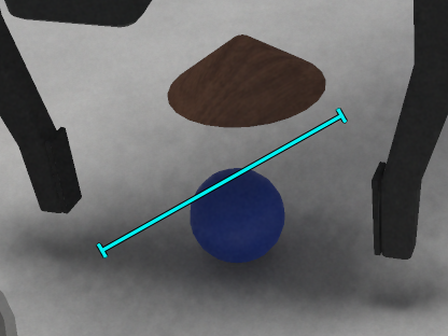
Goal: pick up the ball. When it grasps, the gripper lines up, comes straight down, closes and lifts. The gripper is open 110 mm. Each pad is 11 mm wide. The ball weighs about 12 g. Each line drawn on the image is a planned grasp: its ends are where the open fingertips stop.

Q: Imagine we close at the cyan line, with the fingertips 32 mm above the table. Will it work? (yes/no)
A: no
